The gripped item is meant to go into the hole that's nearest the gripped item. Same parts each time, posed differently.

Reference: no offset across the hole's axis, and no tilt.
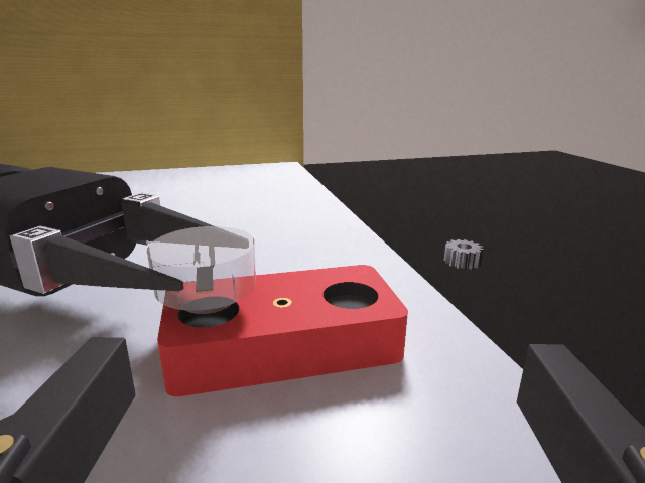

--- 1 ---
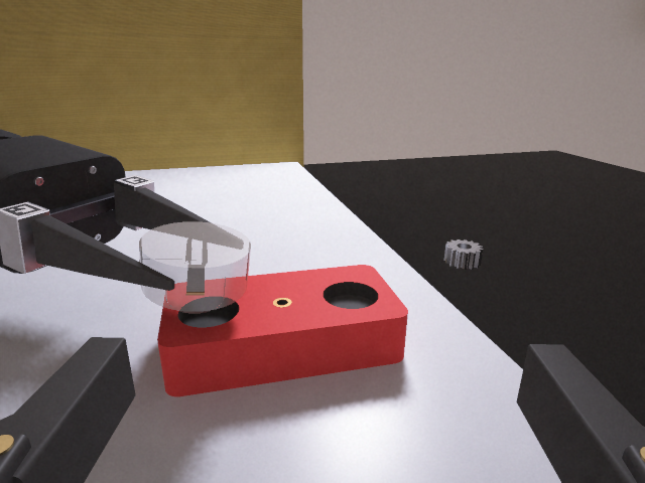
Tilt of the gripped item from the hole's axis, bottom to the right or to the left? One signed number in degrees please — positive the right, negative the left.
-7

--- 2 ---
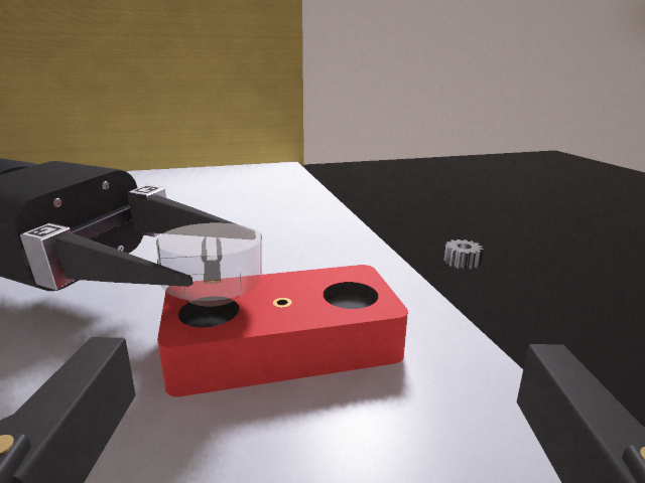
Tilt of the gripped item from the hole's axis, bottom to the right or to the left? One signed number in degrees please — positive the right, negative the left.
-2

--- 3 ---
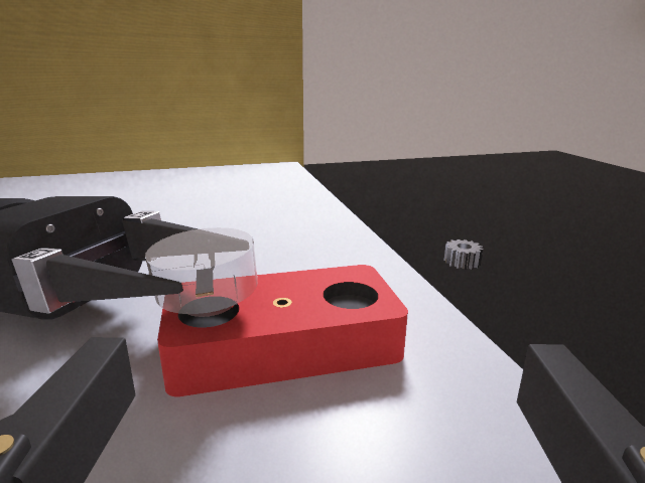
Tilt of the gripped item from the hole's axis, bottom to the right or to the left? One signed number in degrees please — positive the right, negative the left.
3

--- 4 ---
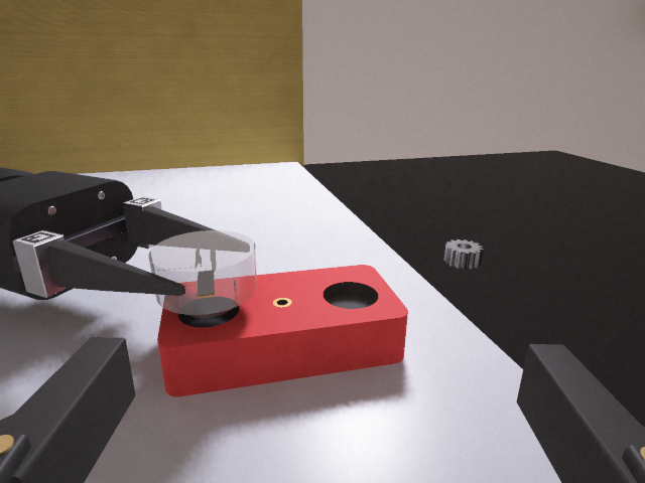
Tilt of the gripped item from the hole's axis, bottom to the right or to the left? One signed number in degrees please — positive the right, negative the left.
0

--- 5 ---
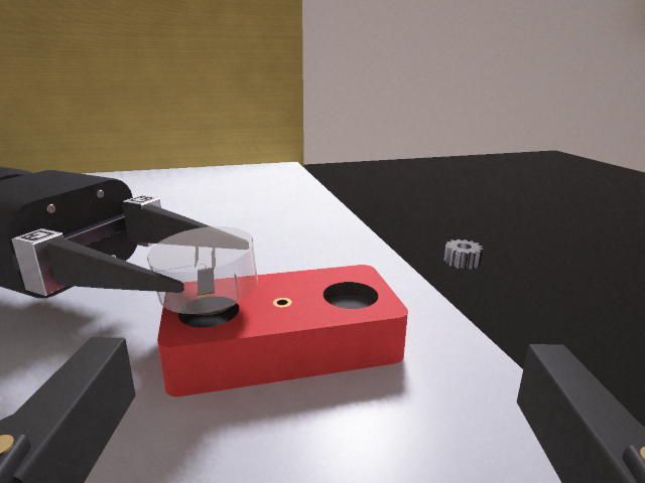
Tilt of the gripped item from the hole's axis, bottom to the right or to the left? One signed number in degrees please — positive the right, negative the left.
5

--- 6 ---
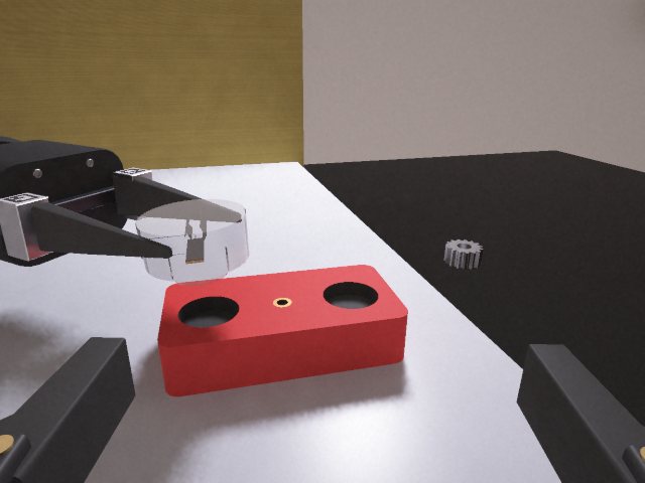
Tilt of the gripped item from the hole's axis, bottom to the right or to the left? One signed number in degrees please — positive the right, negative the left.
2

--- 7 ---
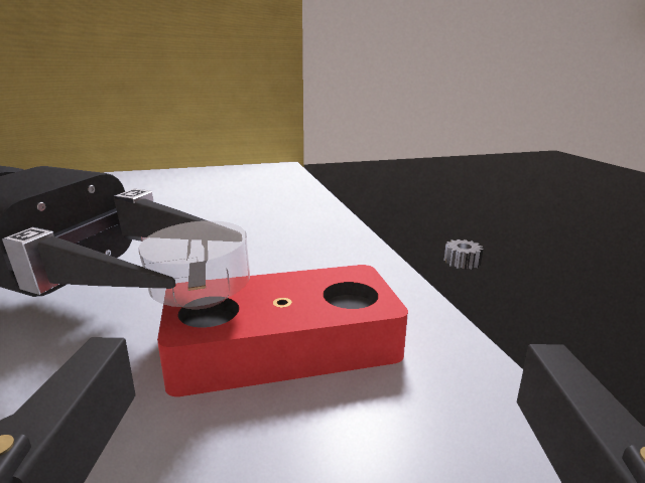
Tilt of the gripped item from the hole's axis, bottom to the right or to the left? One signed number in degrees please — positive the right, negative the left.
3
